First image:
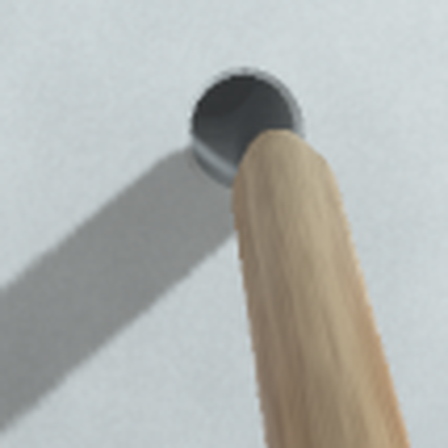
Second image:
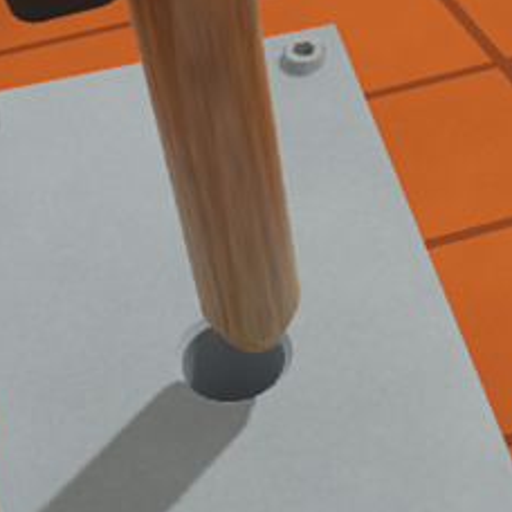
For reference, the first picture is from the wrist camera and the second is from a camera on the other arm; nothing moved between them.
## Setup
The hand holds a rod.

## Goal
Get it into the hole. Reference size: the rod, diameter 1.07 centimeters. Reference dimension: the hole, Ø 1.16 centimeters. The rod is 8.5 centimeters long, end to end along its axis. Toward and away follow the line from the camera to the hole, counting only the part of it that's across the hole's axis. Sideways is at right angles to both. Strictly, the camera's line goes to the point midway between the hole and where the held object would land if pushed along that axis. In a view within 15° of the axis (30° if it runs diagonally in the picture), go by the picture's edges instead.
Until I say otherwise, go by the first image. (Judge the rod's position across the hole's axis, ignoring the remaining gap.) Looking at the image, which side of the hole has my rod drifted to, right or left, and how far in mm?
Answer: Right, 2 mm

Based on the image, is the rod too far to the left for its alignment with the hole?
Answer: No

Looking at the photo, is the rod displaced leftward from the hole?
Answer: No

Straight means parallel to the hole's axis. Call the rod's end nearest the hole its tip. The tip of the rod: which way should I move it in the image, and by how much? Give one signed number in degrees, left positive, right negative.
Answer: 8°

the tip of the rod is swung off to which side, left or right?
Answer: right

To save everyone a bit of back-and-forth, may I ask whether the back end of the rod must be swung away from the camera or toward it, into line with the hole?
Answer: Toward

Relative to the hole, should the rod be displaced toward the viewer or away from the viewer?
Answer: Toward the viewer

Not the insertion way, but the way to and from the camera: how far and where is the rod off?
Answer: 2 mm too far from the camera

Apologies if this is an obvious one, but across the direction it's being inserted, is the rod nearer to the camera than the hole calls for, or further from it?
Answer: further
